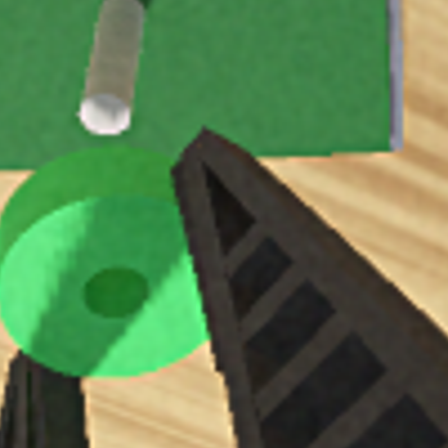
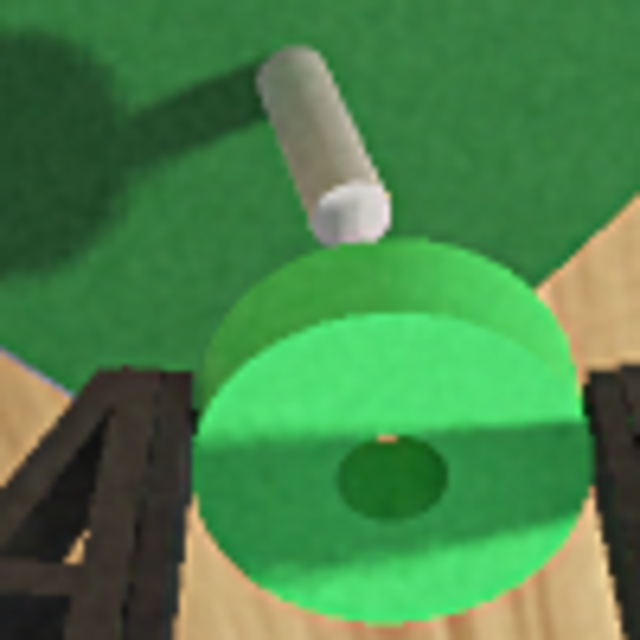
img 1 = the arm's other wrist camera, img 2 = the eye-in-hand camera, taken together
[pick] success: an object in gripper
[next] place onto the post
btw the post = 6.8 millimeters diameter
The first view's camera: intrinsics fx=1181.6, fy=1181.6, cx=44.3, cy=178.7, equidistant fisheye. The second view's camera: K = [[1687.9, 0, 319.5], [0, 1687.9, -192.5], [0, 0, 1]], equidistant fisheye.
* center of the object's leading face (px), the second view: (388, 396)
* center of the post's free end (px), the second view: (351, 217)
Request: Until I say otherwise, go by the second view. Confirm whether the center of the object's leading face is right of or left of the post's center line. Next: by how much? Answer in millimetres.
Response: left, 2.7 mm
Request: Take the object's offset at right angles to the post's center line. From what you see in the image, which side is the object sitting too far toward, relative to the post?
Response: The left
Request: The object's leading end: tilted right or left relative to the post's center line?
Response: right
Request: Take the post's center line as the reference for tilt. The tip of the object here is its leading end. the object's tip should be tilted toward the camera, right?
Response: yes
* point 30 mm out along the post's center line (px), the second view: (453, 451)
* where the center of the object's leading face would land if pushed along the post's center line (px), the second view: (312, 206)
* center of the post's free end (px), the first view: (104, 114)
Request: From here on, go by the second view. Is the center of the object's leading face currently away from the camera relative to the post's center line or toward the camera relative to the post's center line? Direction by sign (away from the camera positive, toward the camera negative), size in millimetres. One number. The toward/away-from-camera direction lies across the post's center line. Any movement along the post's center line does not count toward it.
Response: -2.6
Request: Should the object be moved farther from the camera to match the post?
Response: Yes
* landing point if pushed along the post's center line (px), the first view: (129, 105)
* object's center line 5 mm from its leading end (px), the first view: (112, 266)
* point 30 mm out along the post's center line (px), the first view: (75, 280)
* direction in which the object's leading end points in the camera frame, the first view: [-0.05, -0.57, 0.82]
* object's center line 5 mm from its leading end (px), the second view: (390, 437)
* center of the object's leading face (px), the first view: (108, 239)
